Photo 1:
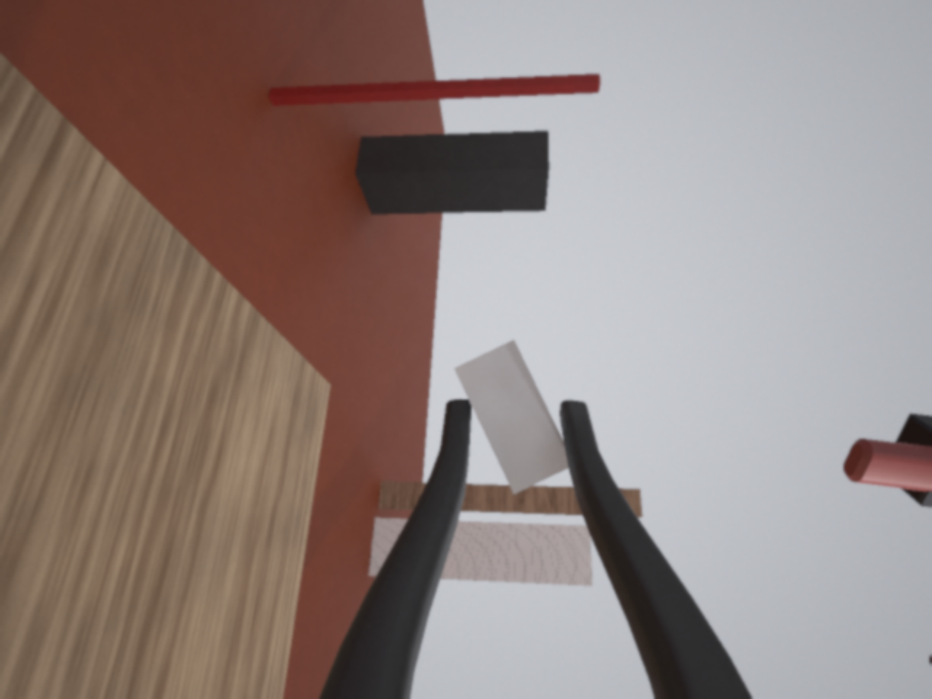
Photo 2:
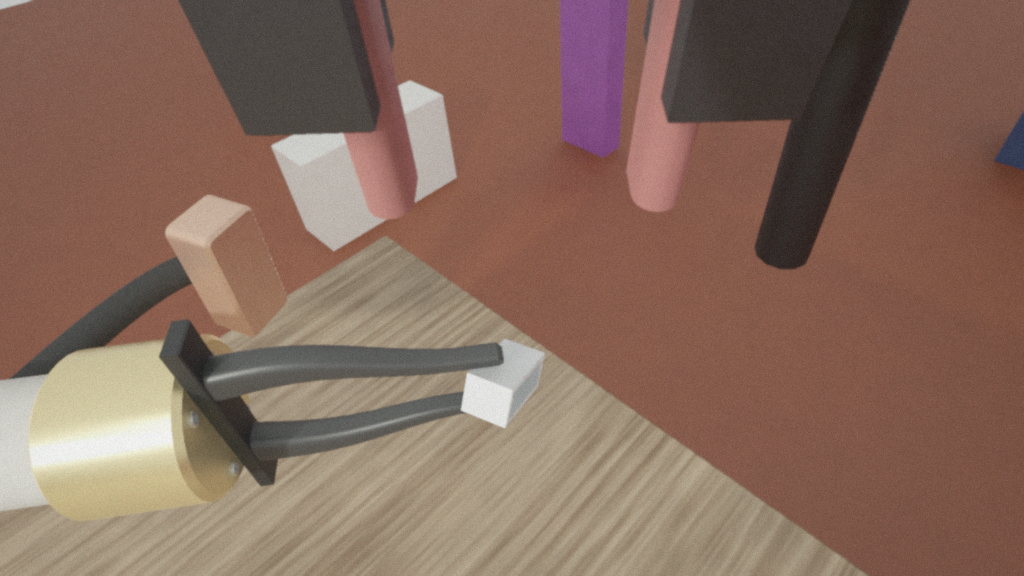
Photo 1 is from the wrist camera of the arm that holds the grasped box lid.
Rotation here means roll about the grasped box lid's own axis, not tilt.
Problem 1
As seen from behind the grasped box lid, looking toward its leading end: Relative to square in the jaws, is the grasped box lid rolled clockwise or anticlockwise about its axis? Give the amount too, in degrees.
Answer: 26° anticlockwise
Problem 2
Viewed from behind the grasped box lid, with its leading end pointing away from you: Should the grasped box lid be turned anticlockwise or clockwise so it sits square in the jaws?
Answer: Clockwise
